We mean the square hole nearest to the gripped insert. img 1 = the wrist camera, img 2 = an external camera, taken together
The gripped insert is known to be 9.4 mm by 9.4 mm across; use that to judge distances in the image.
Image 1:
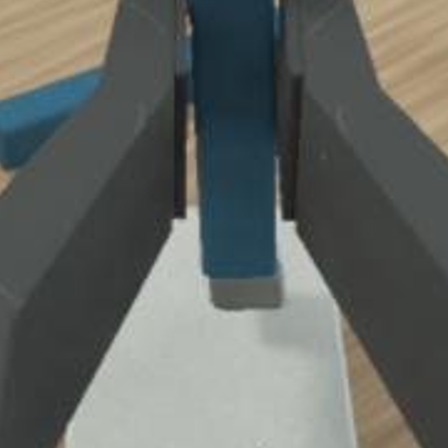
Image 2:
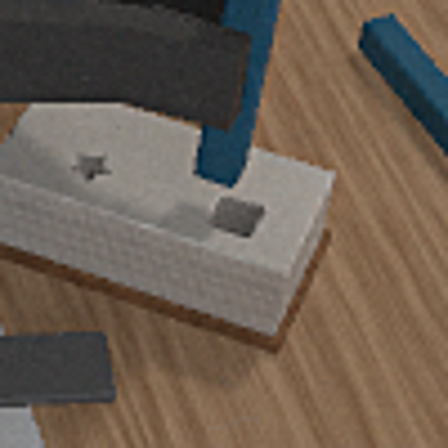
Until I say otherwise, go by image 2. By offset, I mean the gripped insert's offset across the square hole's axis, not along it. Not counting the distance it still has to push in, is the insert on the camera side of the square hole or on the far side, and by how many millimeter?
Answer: On the far side, 3 mm.
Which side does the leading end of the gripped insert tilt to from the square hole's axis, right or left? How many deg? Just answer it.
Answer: Left, 1 degree
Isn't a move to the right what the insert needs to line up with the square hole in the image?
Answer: Yes
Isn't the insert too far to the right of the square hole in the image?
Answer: No
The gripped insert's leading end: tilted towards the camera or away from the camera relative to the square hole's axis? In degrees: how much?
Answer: Towards, 1 degree
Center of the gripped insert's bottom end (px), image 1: (238,252)
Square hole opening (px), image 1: (247,280)
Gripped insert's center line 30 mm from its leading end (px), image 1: (233,55)
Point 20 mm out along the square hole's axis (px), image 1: (249,163)
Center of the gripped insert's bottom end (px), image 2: (220,168)
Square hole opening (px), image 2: (235,215)
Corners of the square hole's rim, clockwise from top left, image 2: (221,193), (265,207), (250,237), (205,222)
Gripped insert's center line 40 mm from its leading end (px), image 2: (250,18)
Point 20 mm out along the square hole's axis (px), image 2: (248,145)
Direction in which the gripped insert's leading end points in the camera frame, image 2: [-0.09, 0.72, 0.69]
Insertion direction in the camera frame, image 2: [-0.06, 0.71, 0.70]
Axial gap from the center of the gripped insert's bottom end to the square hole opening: 10 mm
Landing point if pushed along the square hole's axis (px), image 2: (214,202)
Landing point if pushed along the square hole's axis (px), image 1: (237,309)
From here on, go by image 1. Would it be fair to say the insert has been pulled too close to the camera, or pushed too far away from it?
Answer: pulled
